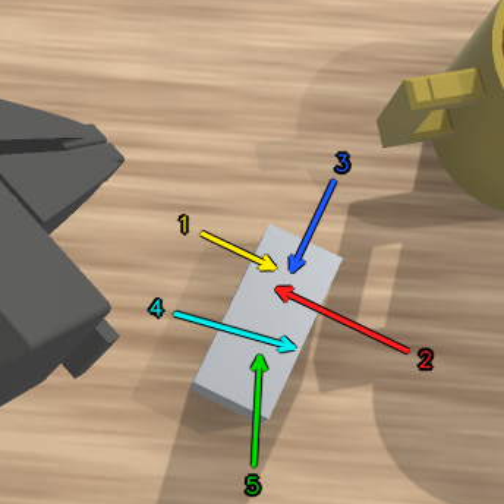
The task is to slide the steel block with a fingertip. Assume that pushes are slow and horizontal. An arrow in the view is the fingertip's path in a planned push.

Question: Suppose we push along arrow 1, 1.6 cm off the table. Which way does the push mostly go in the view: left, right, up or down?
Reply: right

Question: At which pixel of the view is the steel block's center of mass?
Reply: (264, 325)

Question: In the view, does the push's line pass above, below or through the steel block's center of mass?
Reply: Above it

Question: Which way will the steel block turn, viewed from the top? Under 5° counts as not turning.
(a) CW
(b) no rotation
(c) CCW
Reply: a
